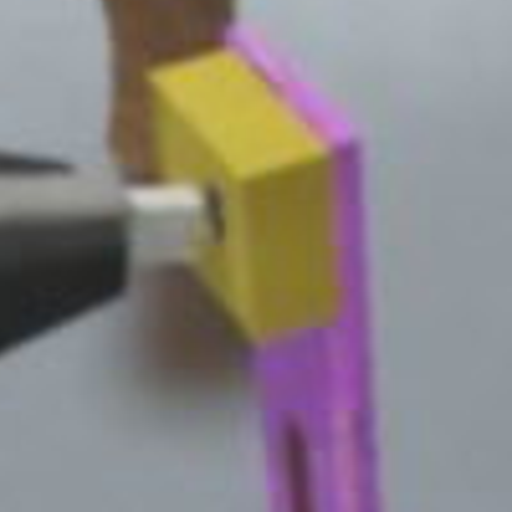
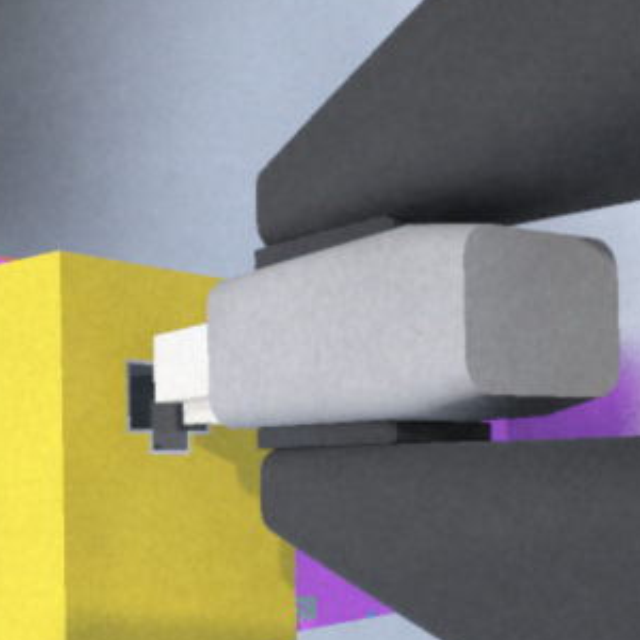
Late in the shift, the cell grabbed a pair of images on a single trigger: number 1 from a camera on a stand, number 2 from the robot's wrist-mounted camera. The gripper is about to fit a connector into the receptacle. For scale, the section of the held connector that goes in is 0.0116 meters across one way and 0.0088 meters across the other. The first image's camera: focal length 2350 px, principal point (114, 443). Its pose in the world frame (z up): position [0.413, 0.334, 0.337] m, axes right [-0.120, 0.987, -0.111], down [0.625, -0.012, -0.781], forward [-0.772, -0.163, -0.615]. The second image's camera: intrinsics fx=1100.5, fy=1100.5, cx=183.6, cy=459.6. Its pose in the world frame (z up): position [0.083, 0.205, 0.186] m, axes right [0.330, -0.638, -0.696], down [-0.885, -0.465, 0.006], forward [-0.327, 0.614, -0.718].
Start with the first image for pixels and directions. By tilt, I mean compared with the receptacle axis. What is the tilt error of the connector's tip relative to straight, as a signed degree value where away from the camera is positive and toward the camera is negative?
+9°
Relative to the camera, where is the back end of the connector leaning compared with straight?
Toward the camera
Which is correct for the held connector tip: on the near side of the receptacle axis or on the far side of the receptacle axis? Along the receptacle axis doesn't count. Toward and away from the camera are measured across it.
near side
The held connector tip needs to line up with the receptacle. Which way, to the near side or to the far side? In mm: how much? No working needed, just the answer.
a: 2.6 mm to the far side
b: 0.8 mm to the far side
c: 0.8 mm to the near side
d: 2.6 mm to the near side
a
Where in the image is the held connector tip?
(191, 223)
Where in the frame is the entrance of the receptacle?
(216, 212)
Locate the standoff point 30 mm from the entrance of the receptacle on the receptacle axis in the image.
(65, 260)
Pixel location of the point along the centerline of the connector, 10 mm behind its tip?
(141, 226)
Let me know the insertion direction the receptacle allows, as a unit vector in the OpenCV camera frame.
[0.92, -0.31, 0.23]
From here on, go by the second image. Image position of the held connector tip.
(202, 371)
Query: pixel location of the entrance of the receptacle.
(169, 398)
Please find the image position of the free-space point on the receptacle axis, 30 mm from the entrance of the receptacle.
(407, 379)
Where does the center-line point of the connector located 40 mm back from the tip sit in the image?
(487, 323)
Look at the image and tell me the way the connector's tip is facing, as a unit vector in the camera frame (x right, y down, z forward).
[-0.50, 0.02, 0.87]
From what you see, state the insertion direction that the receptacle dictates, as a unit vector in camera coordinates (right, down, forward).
[-0.72, 0.02, 0.70]
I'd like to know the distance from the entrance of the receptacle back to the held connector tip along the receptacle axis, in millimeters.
6.0 mm
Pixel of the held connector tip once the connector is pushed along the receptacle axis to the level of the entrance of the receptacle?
(162, 375)
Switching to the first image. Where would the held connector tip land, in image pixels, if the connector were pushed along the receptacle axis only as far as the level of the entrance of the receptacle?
(221, 214)
